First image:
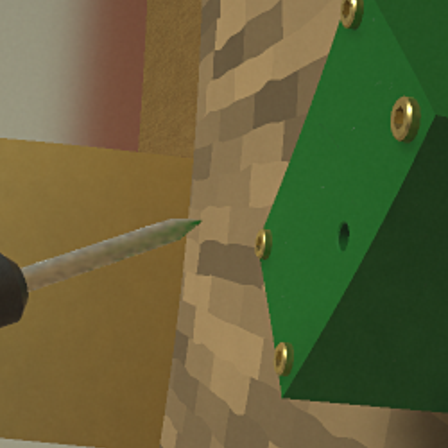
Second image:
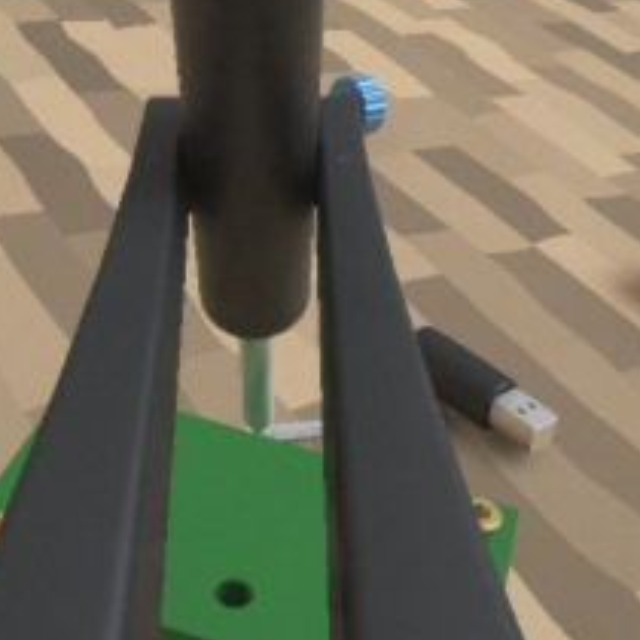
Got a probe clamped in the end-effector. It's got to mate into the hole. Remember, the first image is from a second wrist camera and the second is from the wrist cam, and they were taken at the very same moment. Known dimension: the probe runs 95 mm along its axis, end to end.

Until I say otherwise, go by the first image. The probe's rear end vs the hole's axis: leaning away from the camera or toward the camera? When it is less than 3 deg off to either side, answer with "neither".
toward

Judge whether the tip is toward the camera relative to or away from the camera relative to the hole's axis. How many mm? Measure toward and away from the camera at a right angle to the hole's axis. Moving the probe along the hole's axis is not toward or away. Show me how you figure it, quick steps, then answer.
The first image: tip at (200, 220), hole at (342, 237)
The second image: tip at (258, 432), hole at (232, 592)
Let g be the gap along the axis, d the offset away from the first image's camera, and s the offset downward in the first image
s ≈ 0.4 mm
In the first image it looks 23.9 mm out along the axis: 0.92 g + 0.4 d = 23.9
In the second image it looks -0.2 mm across the axis (right is positive): -0.56 d - 0.83 s = -0.2
Solving: g = 26.1 mm, d = -0.2 mm
Answer: toward, 0.2 mm

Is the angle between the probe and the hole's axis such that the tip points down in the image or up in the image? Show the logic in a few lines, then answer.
Tip at (200, 220)
30 mm back along its center line: (45, 273)
If it were straight, that would be at (21, 201)
The difference has a component of 66.0 px down in the image
At about 6.39 px/mm, that's 66.0 / 6.39 = 10.3 mm
Its rear end leans asin(10.3 / 30) = 20° that way, so its tip points up in the image
Answer: up

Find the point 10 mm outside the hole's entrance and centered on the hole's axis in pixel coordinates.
(290, 229)

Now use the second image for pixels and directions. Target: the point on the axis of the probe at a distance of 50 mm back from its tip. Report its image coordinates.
(253, 221)

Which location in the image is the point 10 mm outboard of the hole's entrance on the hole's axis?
(242, 533)

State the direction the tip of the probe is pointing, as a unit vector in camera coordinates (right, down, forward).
[0.00, 0.55, 0.83]

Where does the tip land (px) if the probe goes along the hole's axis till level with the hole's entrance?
(230, 594)

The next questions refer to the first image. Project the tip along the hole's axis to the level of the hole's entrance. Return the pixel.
(342, 239)
